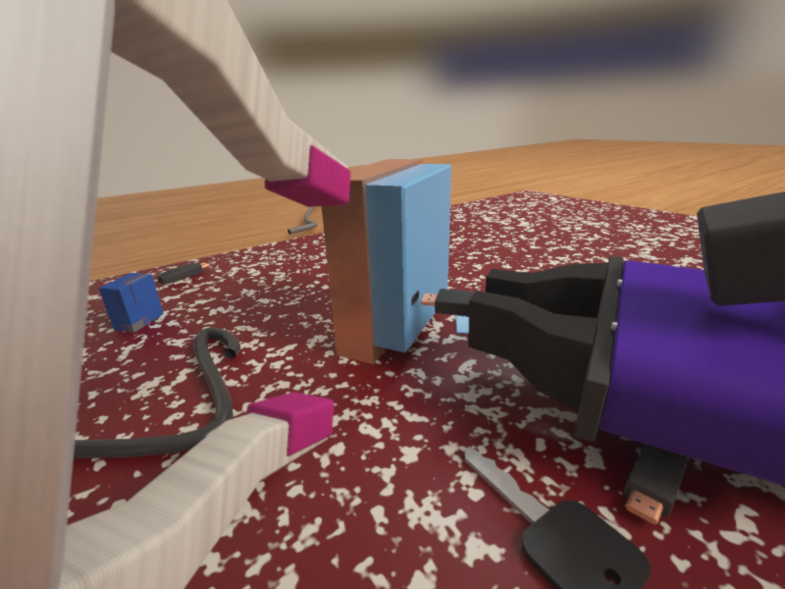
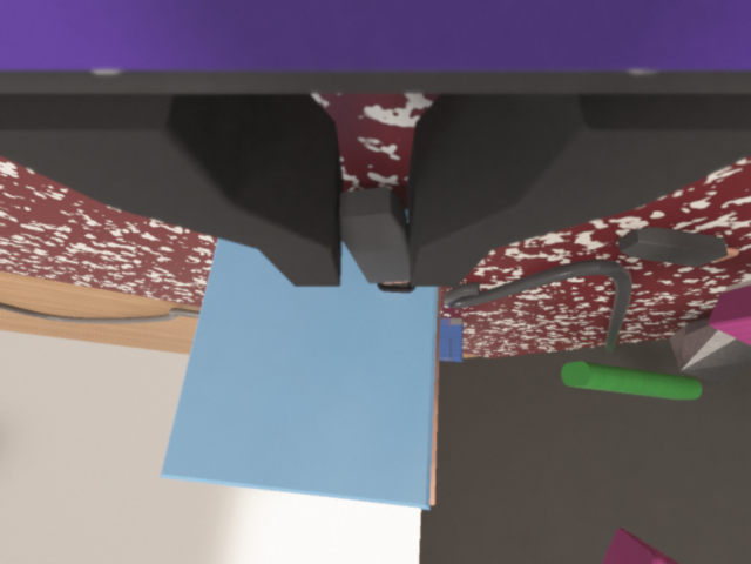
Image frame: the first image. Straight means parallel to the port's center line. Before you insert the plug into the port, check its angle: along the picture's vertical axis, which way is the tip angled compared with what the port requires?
Down
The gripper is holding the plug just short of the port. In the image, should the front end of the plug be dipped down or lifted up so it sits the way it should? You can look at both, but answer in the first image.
up
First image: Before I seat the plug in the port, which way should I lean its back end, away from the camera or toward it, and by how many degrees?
Toward the camera, by 5 degrees.
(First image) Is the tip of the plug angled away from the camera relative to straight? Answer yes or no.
no
